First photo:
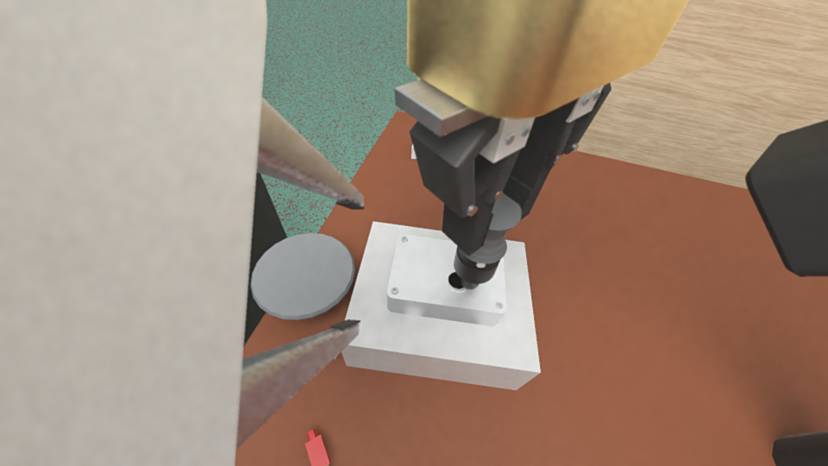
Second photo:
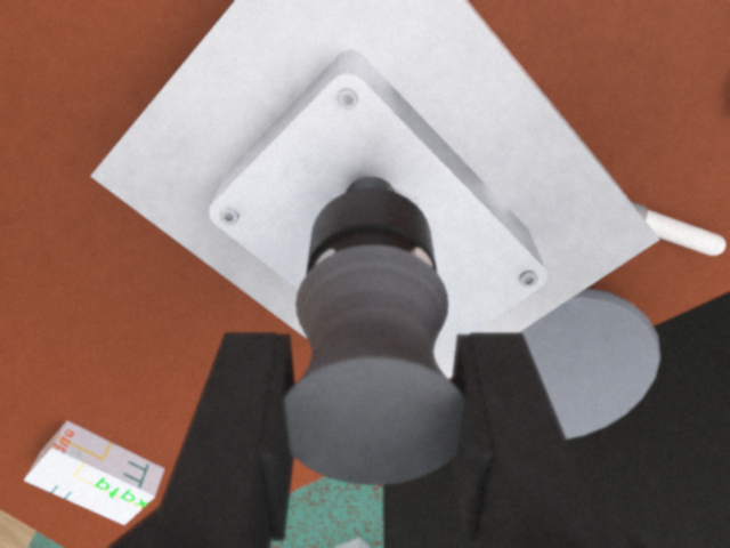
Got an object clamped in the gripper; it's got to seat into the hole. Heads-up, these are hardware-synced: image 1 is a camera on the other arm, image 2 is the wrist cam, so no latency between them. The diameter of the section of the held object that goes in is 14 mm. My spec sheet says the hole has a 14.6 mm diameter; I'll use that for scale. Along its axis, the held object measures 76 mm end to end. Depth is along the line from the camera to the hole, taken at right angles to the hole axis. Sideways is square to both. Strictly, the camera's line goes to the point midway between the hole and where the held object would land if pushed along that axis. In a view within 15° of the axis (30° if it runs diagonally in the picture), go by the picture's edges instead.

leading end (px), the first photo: x=469, y=281
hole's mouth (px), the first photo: x=457, y=280
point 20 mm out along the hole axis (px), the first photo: x=462, y=265
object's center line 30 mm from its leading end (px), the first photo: x=477, y=257
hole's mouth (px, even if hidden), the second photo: x=387, y=216
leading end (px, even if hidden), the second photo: x=370, y=198
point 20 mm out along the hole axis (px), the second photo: x=388, y=255
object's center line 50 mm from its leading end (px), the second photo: x=372, y=322
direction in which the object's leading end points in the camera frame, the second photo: [0.00, -0.59, 0.81]
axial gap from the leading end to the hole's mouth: 3.1 mm
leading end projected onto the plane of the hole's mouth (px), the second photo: x=370, y=193
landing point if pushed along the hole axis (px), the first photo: x=468, y=283

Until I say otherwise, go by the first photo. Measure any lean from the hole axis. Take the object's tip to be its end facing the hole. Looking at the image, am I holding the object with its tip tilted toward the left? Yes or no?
No

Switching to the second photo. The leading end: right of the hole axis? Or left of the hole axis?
left
